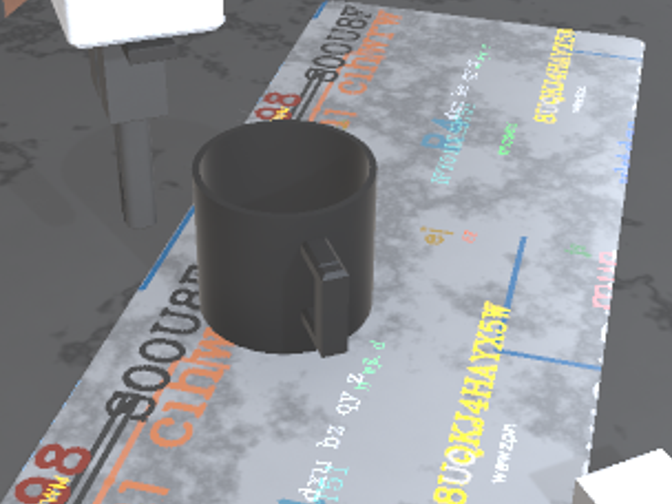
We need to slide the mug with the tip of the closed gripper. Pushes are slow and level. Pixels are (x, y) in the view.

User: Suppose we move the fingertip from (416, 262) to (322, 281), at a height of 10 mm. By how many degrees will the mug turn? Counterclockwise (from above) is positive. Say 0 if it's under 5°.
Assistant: 0

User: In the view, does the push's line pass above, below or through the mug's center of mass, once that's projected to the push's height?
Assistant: Through it

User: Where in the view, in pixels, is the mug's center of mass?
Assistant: (289, 252)

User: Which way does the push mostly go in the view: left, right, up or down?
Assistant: left
